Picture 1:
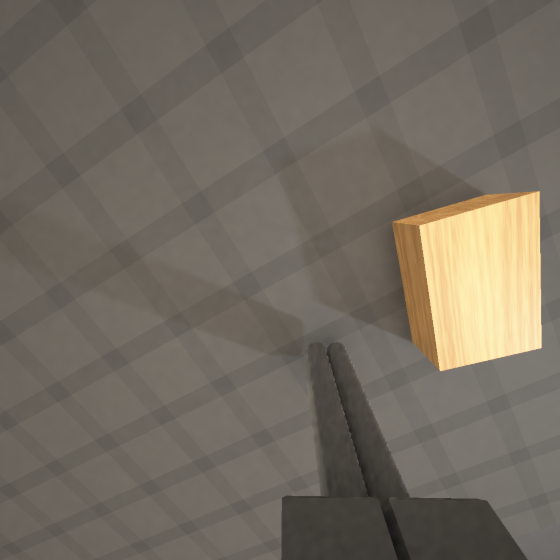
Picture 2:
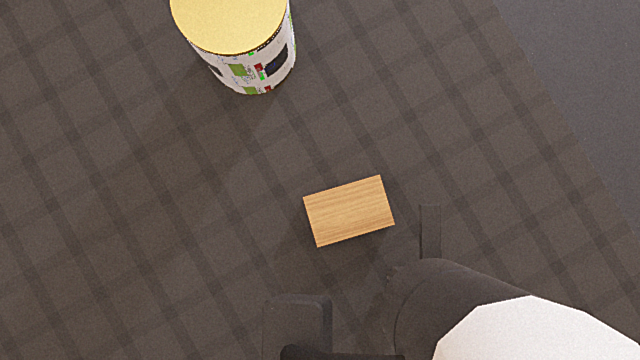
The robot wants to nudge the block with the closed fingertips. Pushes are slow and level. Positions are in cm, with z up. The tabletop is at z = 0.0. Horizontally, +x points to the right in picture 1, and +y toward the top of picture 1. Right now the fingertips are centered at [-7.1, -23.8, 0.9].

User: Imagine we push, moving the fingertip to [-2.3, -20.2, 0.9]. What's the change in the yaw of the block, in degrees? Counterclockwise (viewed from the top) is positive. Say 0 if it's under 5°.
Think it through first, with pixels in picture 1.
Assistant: The push goes from [325, 362] to [435, 294].
In picture 1, it goes mostly right.
The center of mass is at [463, 282]. Projected to the push's height, it's at [459, 280].
The push's line passes through the center of mass.
Pushing right, through the center of mass, slides it with almost no turn.
Answer: 0

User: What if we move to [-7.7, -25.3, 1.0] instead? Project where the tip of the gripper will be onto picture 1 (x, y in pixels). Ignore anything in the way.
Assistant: [313, 388]

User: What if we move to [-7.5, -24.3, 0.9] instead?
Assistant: [317, 369]

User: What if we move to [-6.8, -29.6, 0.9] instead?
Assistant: [325, 451]
